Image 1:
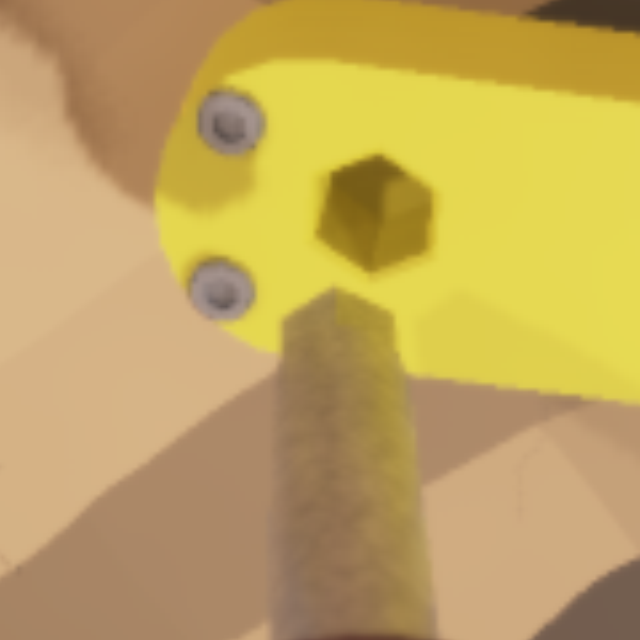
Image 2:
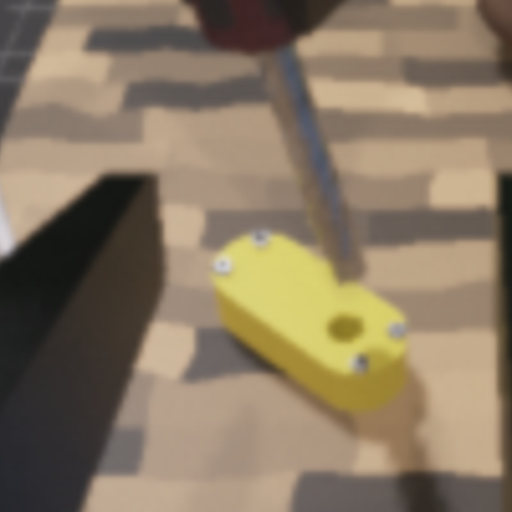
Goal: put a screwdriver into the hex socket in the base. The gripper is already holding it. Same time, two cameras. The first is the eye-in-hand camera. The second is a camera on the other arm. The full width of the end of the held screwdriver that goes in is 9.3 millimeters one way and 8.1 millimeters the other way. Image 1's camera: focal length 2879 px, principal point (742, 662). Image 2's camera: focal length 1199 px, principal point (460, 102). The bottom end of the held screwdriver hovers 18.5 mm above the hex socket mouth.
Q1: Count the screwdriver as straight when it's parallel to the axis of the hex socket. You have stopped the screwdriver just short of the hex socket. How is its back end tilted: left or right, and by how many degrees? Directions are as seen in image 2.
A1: Left, 10.8°
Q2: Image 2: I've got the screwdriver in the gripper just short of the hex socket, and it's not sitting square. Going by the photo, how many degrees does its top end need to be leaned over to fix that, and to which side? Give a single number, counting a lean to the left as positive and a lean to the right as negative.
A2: -10.8°
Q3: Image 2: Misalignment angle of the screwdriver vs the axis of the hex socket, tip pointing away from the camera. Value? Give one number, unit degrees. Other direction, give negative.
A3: +0.9
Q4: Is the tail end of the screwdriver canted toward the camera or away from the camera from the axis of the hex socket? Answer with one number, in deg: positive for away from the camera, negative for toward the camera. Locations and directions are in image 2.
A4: -0.9
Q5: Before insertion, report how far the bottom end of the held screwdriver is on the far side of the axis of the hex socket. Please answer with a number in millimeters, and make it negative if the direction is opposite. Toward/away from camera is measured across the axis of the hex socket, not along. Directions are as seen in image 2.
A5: +1.2
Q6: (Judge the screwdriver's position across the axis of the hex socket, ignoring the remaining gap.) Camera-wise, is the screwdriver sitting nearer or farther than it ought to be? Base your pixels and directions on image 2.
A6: farther
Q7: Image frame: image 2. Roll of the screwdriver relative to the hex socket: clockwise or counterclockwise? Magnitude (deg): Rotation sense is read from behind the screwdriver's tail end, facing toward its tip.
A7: Counterclockwise, 8.2 degrees
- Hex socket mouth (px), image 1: (372, 217)
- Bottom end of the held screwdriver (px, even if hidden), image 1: (339, 345)
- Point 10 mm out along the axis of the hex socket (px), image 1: (358, 271)
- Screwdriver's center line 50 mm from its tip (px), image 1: (353, 626)
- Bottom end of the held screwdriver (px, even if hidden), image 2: (349, 273)
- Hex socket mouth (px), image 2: (345, 327)
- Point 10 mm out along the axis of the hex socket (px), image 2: (344, 301)
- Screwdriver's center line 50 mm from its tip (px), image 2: (299, 124)
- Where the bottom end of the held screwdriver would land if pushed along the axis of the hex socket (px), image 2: (351, 323)
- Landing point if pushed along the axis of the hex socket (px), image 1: (367, 239)
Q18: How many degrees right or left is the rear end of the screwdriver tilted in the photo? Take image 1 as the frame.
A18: 5.5° right.
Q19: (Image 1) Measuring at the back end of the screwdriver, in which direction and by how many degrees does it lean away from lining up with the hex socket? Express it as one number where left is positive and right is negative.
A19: -5.5°
